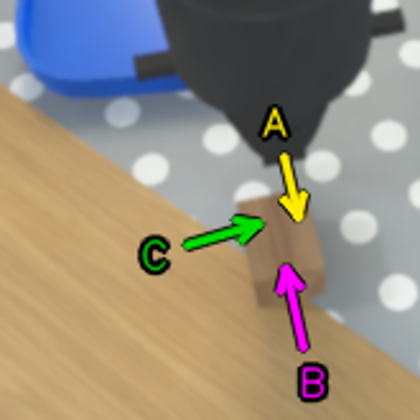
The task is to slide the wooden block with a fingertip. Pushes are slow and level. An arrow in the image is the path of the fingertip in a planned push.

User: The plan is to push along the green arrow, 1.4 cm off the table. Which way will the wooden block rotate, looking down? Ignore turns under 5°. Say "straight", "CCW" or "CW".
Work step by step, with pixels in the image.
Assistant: The push goes from (187, 245) to (258, 224).
In the image, it goes mostly right.
The center of mass is at (281, 248).
The push's line passes above the center of mass.
Pushing right, above the center of mass, turns it clockwise.
Answer: CW
